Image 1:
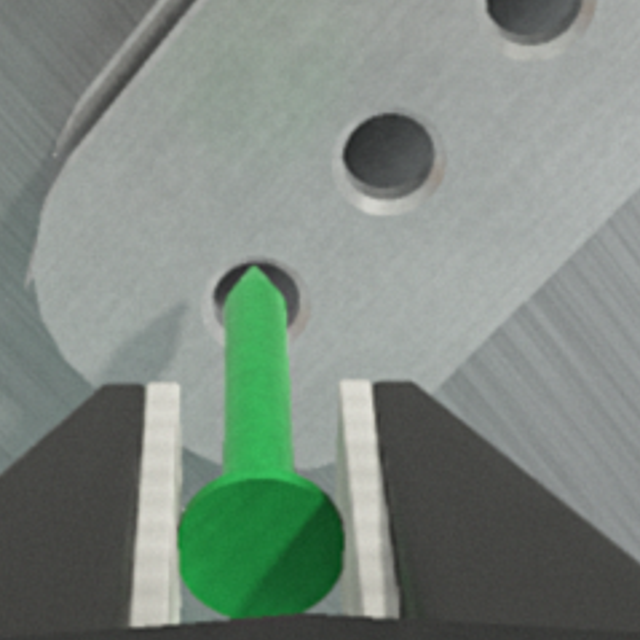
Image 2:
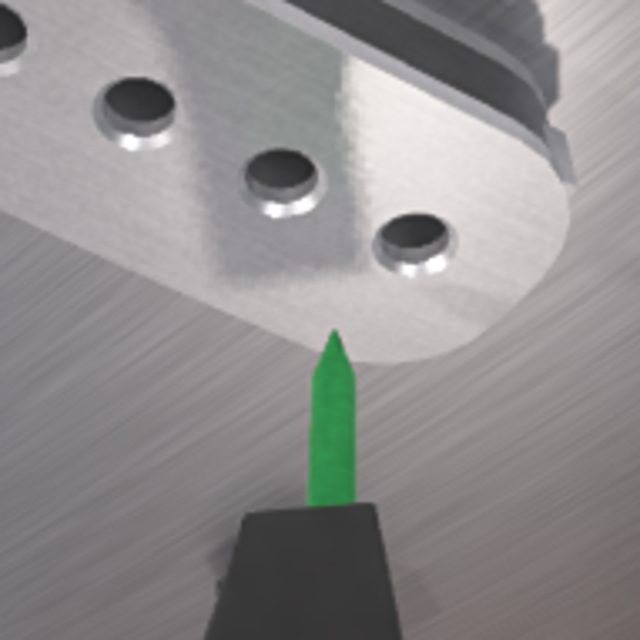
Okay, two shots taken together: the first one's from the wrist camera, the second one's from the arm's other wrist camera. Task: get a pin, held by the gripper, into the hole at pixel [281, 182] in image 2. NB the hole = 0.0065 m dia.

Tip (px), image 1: (253, 270)
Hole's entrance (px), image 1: (389, 161)
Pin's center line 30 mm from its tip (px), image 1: (260, 515)
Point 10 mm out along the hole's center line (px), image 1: (400, 224)
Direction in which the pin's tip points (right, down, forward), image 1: [-0.01, -0.52, 0.85]
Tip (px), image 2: (334, 331)
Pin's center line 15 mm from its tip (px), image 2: (332, 465)
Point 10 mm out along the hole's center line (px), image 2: (281, 260)
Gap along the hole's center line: 9.7 mm
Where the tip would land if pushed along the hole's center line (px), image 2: (331, 255)
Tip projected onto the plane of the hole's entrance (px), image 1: (252, 208)
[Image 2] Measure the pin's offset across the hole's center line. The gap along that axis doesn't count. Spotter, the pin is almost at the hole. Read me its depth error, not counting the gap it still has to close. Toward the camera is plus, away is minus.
-9.1 mm
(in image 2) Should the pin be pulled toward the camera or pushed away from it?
pulled
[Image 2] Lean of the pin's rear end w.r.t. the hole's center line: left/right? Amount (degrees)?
Left, 2°
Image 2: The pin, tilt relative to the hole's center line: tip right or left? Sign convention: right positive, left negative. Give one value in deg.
2
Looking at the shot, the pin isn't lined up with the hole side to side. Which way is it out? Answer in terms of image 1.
Left
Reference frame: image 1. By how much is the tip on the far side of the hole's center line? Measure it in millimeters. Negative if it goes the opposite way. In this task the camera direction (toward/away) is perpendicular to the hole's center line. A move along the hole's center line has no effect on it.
2.3
